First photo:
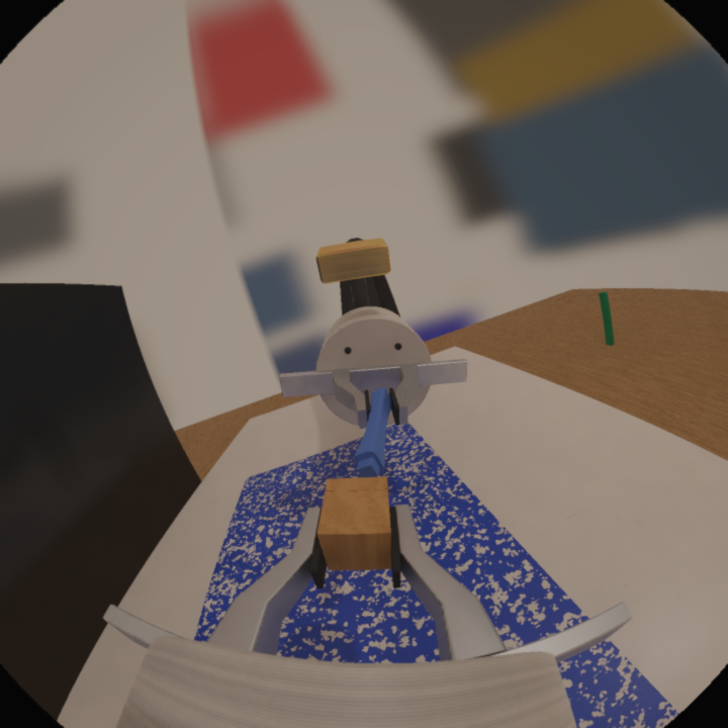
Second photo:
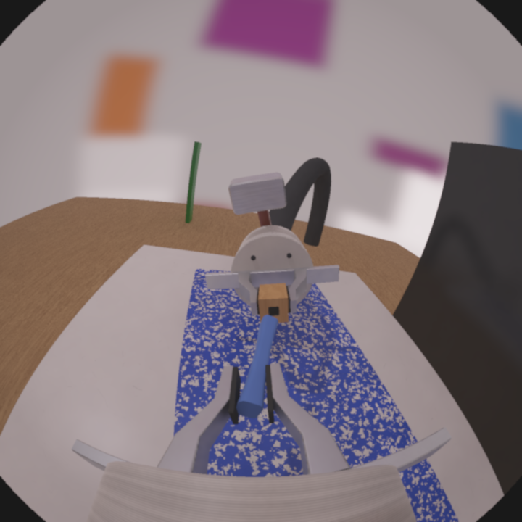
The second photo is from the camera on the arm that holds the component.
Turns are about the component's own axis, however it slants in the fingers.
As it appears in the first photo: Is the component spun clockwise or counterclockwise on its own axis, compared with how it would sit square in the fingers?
counterclockwise
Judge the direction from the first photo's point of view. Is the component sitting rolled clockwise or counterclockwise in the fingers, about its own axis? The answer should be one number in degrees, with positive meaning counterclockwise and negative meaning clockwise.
23
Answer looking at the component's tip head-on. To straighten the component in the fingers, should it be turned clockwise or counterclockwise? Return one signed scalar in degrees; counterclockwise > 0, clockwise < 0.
-23
